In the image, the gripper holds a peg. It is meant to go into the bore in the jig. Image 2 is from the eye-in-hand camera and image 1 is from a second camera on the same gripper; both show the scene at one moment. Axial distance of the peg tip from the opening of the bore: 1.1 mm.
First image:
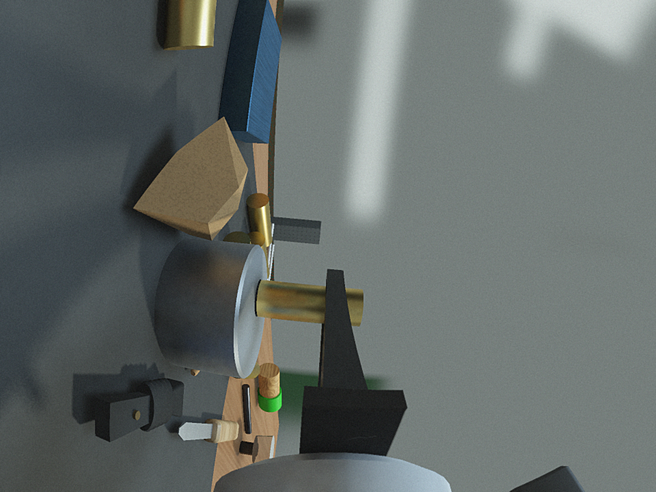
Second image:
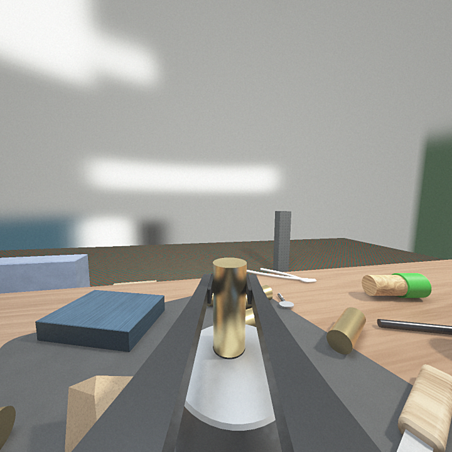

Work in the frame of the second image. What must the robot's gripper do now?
It's lined up and straight, so slide it straight in.
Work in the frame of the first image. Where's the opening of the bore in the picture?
(258, 298)
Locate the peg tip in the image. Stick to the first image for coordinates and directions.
(260, 298)
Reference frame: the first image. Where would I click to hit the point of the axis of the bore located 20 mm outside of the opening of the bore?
(293, 301)
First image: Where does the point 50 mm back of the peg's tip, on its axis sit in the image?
(347, 306)
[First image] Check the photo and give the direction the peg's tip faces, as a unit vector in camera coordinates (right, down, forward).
[-1.00, -0.09, -0.02]
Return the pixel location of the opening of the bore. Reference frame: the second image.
(229, 346)
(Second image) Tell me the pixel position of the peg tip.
(229, 344)
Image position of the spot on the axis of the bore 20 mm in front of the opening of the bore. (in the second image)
(229, 318)
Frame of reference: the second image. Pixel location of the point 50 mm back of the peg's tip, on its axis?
(229, 273)
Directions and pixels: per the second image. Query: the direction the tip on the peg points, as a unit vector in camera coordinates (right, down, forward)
[-0.01, 0.99, 0.11]
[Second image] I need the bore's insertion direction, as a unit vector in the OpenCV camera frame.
[-0.01, 0.99, 0.11]
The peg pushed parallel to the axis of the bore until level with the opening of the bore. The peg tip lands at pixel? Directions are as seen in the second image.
(229, 346)
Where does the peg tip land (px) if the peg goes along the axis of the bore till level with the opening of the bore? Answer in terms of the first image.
(258, 298)
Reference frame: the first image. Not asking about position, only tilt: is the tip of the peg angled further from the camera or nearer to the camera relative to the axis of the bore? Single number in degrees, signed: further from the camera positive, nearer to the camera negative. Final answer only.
0
